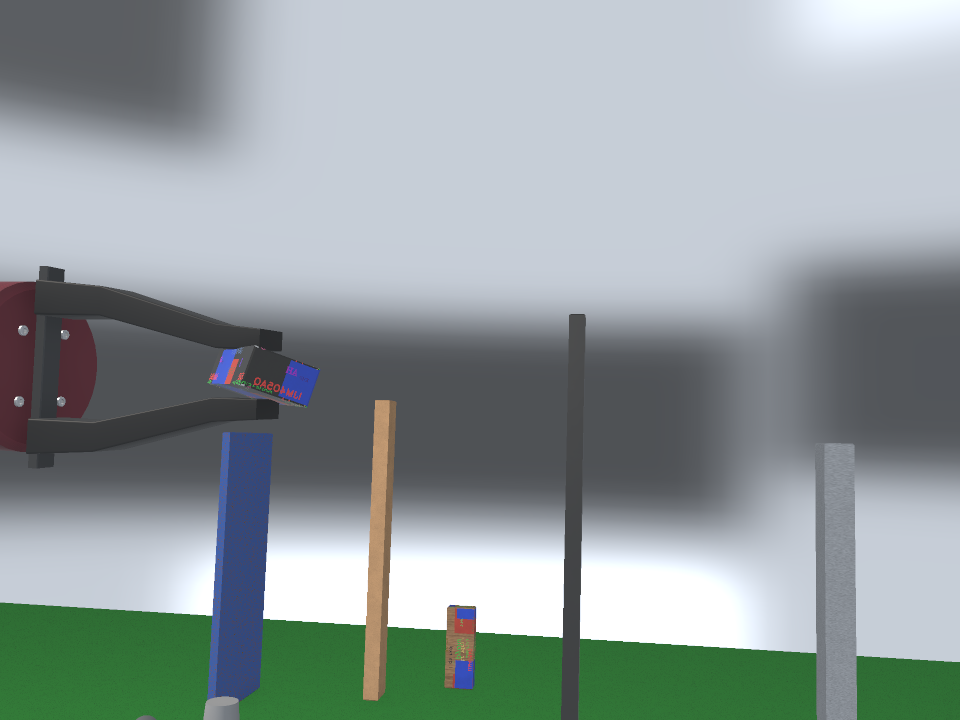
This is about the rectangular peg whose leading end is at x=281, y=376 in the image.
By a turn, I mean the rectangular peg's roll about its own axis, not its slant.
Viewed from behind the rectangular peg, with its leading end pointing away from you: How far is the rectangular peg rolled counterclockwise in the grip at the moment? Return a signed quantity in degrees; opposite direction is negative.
17.2
